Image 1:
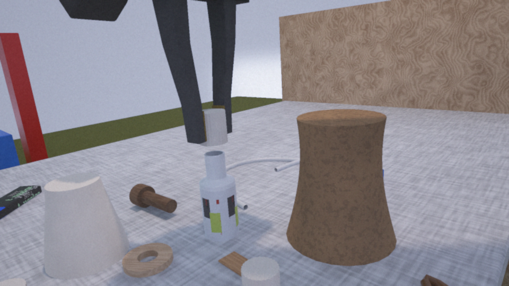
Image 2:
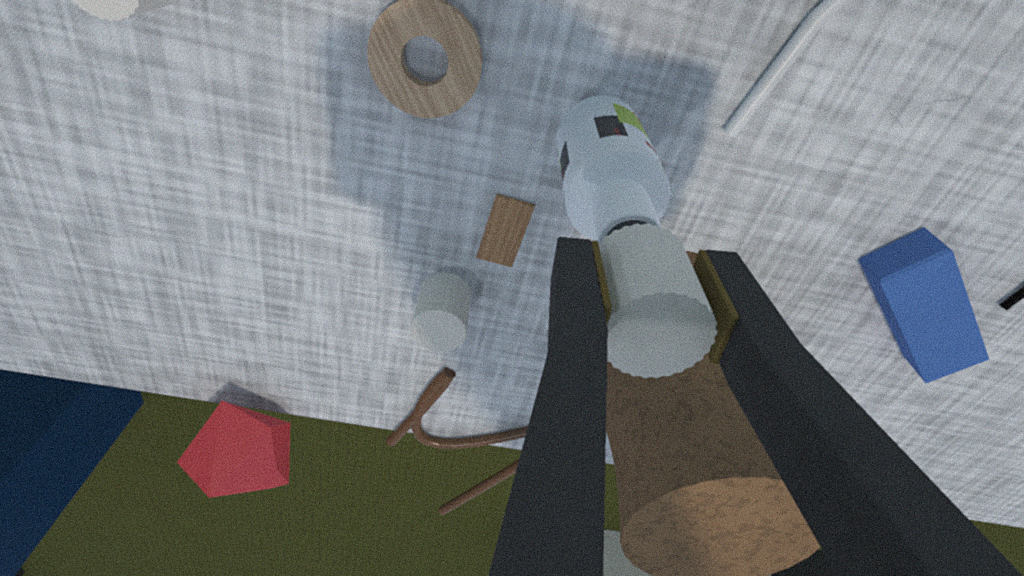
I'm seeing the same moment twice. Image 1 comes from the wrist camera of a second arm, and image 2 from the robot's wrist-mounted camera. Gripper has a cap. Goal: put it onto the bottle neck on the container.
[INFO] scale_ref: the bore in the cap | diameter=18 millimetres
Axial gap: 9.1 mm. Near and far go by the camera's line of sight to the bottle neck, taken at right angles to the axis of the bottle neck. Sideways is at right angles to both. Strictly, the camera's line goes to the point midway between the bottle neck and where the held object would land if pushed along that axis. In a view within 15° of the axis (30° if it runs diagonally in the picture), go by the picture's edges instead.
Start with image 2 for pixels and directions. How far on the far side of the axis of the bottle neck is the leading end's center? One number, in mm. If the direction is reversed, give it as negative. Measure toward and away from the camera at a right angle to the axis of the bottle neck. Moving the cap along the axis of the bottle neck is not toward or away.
0.3
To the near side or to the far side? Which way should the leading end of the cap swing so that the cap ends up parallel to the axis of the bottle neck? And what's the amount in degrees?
0°
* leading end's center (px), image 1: (213, 142)
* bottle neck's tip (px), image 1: (214, 153)
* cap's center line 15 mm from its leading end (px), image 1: (211, 124)
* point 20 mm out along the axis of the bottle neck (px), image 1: (212, 129)
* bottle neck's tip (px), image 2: (630, 243)
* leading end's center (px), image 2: (636, 265)
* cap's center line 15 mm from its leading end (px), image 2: (648, 305)
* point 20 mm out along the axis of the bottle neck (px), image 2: (645, 292)
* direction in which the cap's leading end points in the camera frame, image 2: [0.02, -0.60, 0.80]
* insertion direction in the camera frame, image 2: [0.02, -0.60, 0.80]
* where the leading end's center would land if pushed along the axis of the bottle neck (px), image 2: (630, 244)
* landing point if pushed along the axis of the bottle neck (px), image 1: (214, 153)
